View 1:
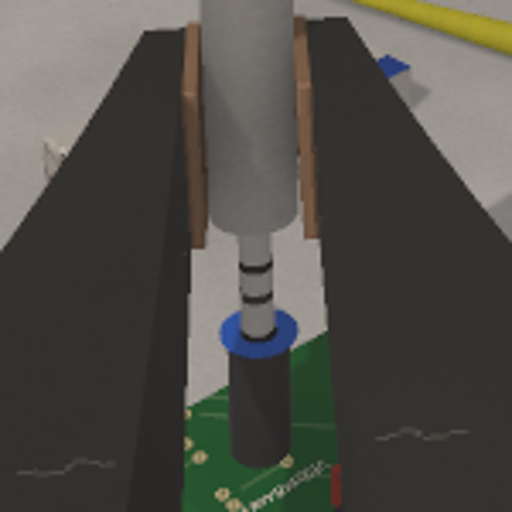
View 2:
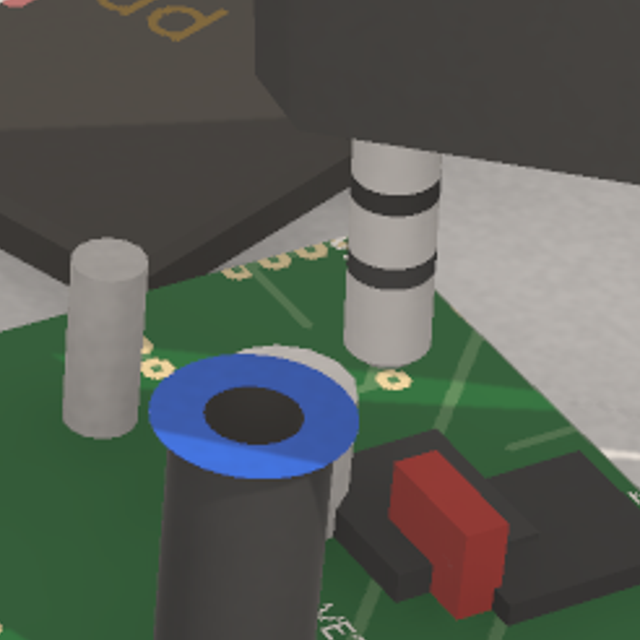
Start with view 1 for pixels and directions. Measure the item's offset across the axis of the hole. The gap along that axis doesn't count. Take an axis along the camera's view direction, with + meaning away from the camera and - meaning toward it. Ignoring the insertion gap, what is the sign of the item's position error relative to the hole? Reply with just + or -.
-

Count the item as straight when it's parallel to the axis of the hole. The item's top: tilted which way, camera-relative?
Away from the camera.
